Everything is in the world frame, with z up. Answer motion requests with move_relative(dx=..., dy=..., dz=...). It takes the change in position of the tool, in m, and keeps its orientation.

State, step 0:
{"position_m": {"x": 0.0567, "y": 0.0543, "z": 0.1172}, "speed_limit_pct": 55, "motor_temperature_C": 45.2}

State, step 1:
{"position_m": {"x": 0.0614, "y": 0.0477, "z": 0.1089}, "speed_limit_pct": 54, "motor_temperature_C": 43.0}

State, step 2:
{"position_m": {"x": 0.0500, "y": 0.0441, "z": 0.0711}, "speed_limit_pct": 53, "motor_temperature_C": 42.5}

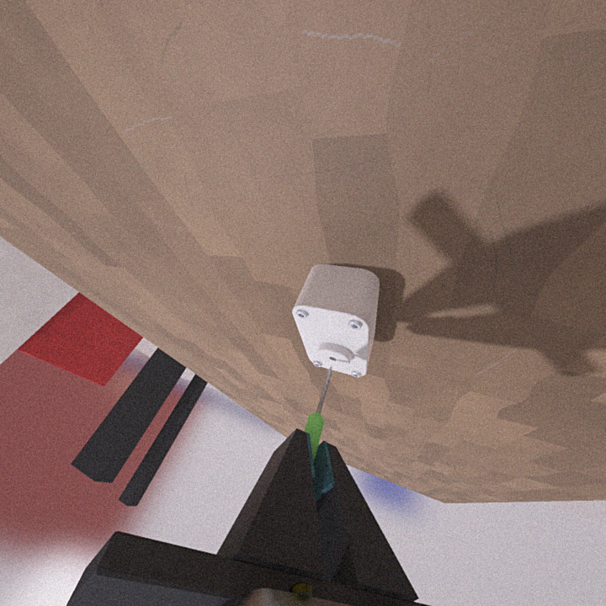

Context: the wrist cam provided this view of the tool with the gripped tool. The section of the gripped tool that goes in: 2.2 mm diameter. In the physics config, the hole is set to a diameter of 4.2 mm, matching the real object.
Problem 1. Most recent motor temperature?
42.5 C
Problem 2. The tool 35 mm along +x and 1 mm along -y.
move_relative(dx=0.0350, dy=-0.0010, dz=0.0000)
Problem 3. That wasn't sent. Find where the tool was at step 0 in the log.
{"x": 0.0567, "y": 0.0543, "z": 0.1172}
